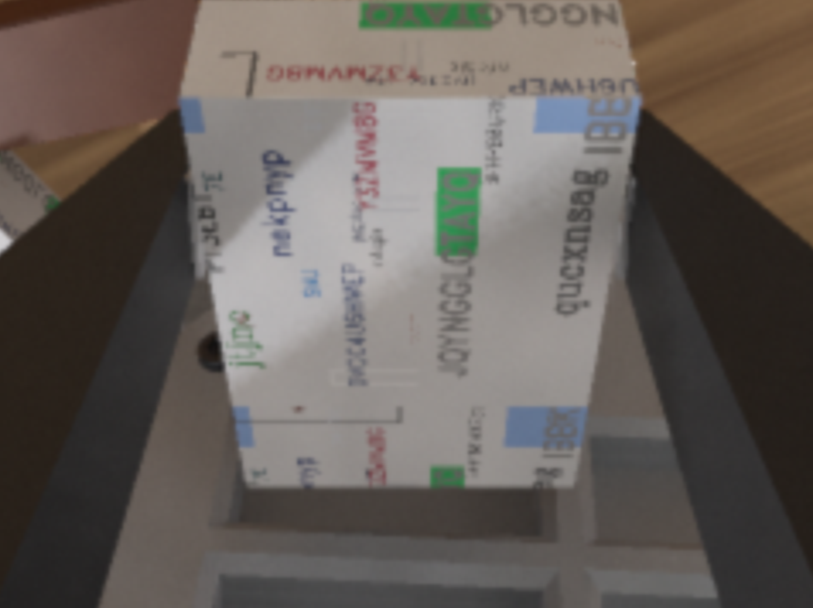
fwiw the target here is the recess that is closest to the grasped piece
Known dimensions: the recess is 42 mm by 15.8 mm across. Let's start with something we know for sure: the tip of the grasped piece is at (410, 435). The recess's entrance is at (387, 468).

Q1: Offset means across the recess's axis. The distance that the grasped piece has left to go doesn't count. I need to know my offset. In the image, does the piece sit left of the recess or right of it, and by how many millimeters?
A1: Right of it, 3.1 mm
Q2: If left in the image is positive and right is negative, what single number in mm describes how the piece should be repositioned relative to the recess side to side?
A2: +3.1 mm
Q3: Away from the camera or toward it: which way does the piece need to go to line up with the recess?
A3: away
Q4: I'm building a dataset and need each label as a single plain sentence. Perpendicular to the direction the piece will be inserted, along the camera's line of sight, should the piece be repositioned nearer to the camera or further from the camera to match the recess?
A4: It should be repositioned further from the camera.
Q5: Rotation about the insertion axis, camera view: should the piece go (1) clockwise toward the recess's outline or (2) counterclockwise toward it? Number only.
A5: 1
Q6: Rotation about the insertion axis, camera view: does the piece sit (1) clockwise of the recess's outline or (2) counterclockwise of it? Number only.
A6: 2
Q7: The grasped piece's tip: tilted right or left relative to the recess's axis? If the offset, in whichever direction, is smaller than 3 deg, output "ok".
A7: ok
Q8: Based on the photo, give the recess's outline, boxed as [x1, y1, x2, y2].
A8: [225, 412, 542, 529]
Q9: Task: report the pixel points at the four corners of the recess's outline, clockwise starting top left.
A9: (244, 412), (538, 425), (542, 529), (225, 514)
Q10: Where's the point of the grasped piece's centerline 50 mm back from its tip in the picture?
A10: (409, 160)
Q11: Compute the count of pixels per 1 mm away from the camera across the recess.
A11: 6.5
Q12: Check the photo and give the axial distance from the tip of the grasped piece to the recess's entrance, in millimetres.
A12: 10.6 mm
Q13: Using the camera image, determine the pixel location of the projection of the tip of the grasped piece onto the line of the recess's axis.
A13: (386, 424)
